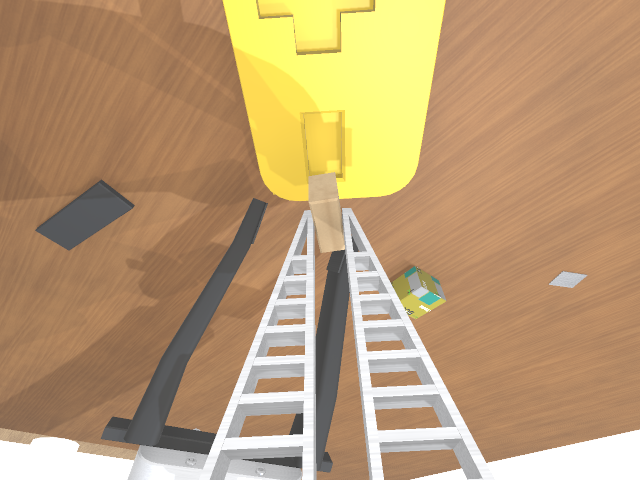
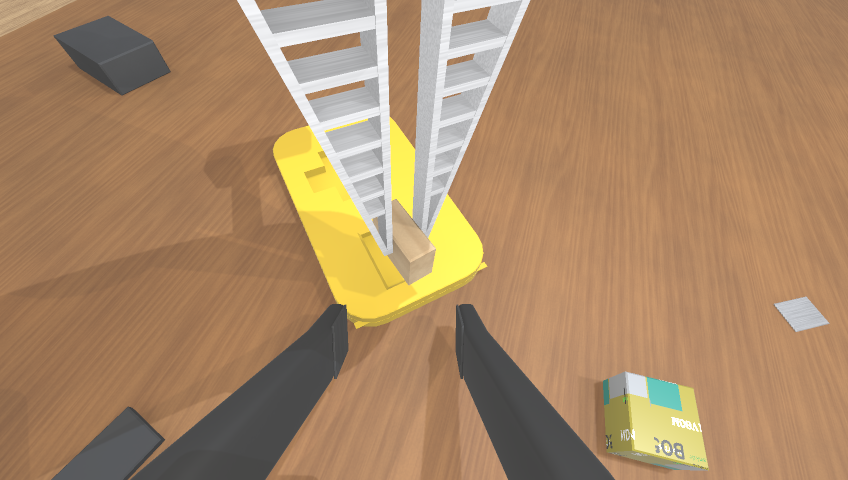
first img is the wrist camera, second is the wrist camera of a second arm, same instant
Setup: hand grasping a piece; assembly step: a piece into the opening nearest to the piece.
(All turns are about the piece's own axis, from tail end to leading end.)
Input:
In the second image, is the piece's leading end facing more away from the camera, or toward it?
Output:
Away
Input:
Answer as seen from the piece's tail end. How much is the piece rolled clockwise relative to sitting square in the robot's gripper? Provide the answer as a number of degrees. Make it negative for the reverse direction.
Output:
-6
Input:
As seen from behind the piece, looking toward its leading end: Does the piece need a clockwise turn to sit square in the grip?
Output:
Yes
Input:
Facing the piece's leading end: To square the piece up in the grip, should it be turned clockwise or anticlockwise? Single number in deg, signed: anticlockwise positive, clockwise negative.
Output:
+6
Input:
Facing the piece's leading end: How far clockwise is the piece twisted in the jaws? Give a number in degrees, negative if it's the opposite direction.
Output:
+6
